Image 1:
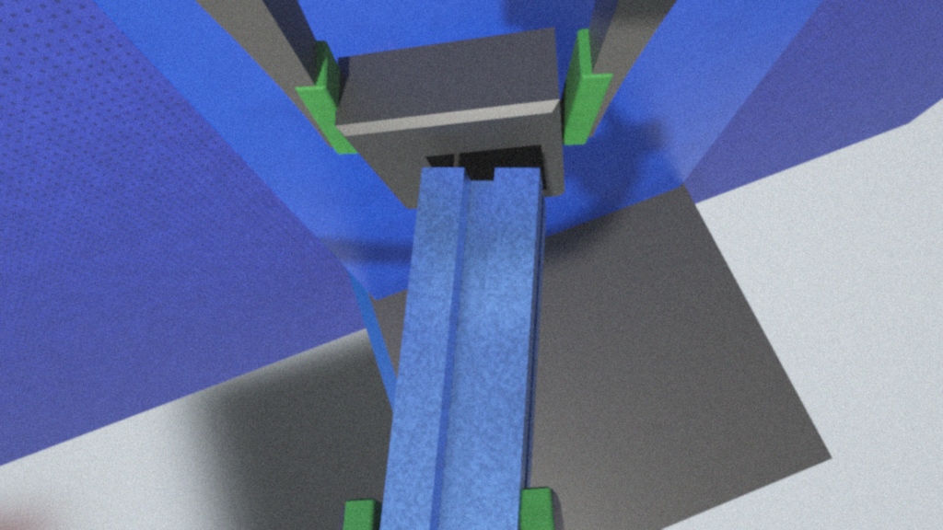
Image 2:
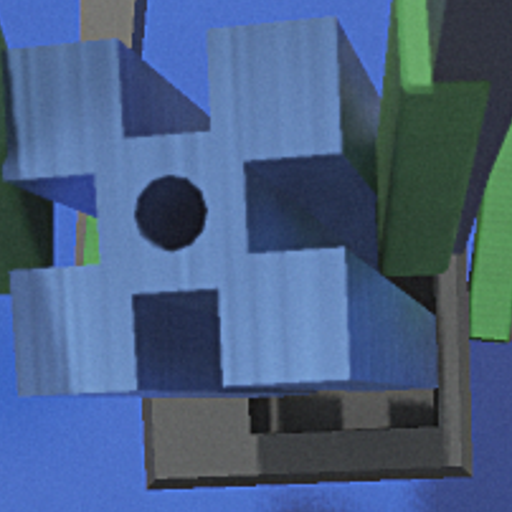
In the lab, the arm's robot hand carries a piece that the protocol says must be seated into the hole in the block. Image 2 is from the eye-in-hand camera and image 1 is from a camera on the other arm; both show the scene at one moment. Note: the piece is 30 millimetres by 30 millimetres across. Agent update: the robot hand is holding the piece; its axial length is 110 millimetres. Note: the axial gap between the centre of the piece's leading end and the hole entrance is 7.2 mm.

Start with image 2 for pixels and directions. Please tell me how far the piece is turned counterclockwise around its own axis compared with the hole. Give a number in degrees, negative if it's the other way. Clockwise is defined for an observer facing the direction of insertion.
0

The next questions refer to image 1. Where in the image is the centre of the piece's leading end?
[489, 190]

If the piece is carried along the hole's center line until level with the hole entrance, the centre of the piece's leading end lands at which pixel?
[488, 166]

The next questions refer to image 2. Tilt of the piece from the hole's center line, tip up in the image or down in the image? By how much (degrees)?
0°

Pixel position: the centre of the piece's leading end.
[339, 296]

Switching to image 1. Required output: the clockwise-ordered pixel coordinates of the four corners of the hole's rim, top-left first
[425, 156], [541, 144], [547, 189], [450, 198]

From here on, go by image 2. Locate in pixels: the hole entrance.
[340, 335]

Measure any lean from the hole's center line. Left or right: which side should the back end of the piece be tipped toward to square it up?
Right

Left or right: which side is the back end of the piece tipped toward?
Left

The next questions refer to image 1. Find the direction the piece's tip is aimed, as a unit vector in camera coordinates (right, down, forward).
[0.09, -0.97, 0.23]

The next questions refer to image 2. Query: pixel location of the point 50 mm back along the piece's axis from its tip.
[286, 270]

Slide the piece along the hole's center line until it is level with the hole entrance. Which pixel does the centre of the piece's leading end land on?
[339, 300]

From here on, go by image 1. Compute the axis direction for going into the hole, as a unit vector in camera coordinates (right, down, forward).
[-0.02, -0.97, 0.25]

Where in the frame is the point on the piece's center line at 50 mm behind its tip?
[473, 373]

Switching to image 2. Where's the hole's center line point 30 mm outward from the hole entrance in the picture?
[336, 325]

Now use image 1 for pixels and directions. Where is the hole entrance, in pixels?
[490, 174]

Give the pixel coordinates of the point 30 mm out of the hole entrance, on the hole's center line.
[494, 274]

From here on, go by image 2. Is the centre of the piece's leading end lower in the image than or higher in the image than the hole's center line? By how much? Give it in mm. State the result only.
Higher, 6 mm

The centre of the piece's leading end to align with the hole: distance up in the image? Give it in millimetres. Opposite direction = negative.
-6

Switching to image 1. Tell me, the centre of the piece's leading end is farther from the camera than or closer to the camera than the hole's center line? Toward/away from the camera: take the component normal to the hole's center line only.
Closer

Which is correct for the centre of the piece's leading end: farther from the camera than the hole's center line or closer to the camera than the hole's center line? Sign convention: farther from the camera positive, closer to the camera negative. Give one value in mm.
-6
